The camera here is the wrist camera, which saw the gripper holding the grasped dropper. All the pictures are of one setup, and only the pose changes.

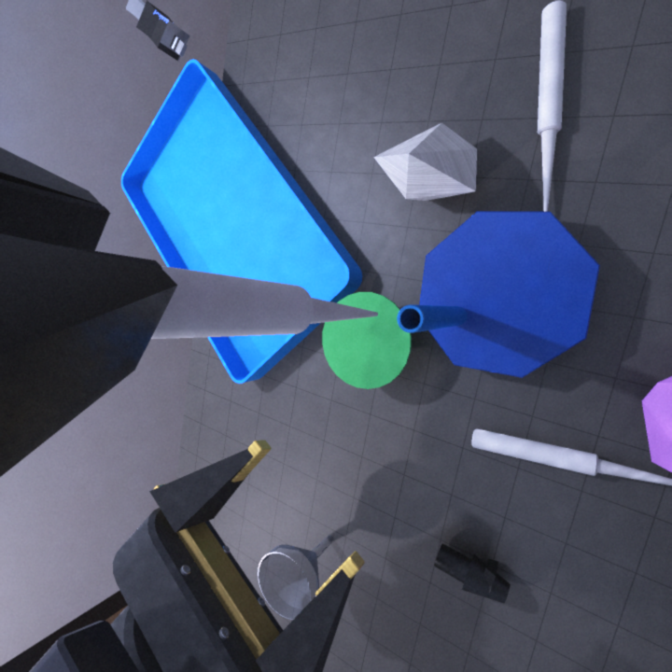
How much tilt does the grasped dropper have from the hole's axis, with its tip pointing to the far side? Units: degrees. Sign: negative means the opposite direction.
-1
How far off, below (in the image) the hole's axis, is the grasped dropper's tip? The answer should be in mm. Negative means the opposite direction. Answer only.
-2.3
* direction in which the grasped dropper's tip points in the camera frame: [0.51, -0.02, 0.86]

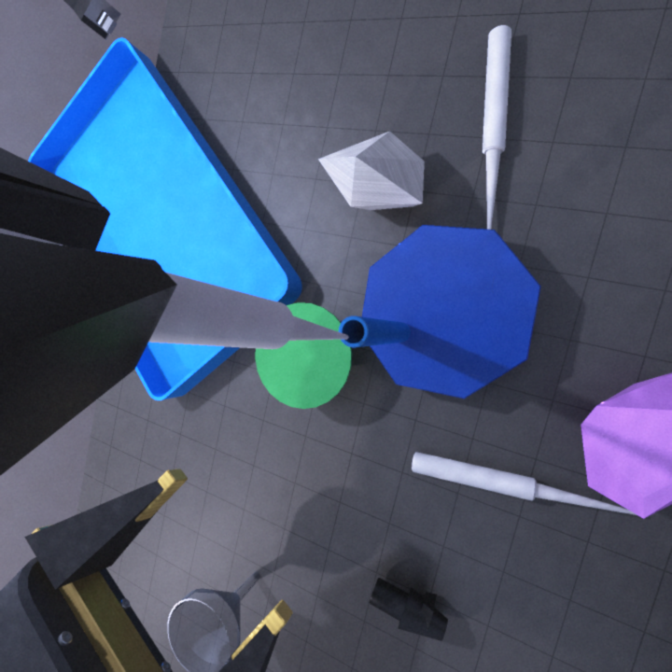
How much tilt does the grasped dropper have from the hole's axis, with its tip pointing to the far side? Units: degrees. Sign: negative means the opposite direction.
-3
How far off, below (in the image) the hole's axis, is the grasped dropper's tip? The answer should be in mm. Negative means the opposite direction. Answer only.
2.0
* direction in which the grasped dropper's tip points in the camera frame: [0.41, 0.06, 0.91]

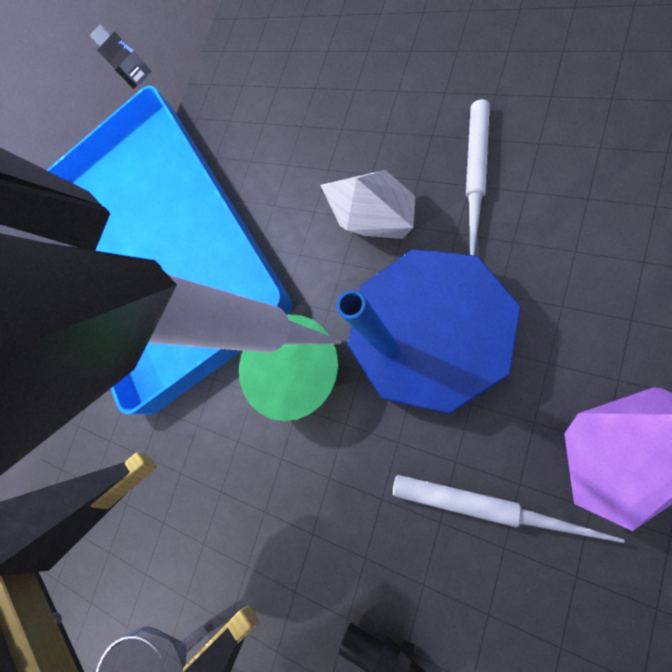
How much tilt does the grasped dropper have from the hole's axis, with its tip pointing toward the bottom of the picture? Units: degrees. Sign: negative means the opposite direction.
-7
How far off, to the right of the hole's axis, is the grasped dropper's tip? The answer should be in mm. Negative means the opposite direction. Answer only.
-3.5
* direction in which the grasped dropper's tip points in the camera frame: [0.38, 0.08, 0.92]
